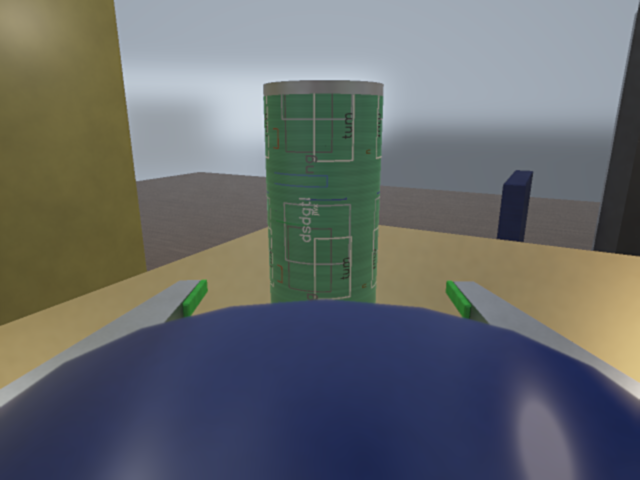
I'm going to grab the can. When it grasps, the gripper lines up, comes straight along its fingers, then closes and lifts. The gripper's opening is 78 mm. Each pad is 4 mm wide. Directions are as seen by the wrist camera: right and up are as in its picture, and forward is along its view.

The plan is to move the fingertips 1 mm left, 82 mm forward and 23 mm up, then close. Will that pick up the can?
Yes
